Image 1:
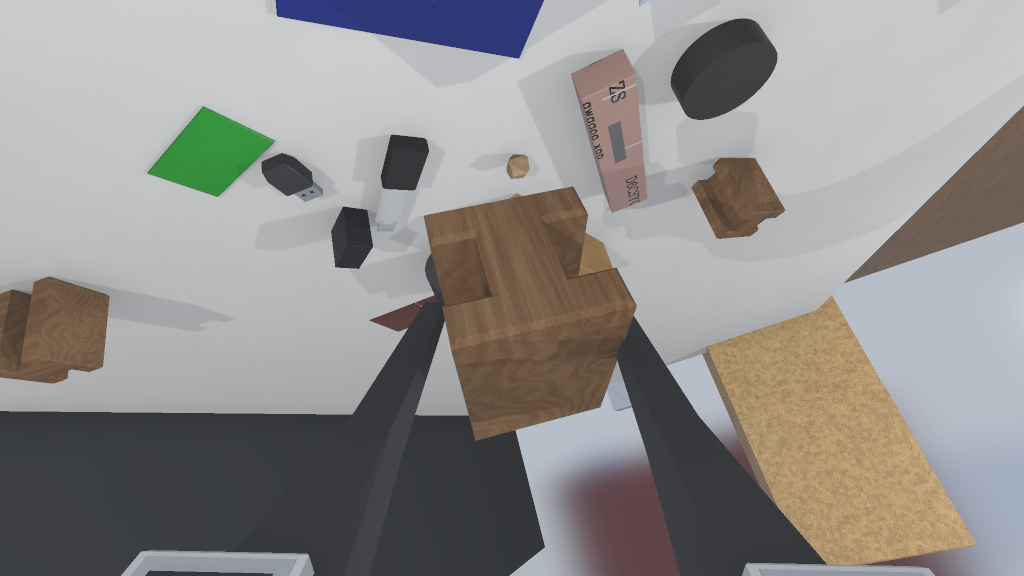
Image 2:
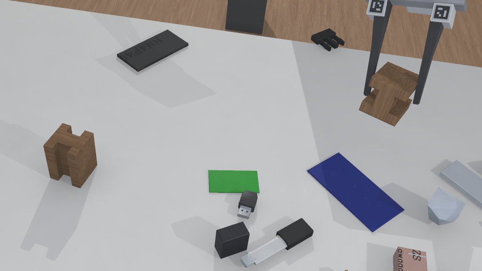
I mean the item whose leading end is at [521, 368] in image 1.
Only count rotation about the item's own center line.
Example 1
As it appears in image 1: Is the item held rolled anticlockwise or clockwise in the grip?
anticlockwise
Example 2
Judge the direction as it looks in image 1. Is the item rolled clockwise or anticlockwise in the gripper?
anticlockwise
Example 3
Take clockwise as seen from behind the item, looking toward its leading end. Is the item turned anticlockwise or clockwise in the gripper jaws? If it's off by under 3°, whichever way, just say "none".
anticlockwise
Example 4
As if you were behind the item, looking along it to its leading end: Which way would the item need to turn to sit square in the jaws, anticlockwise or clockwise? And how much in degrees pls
clockwise, 16°
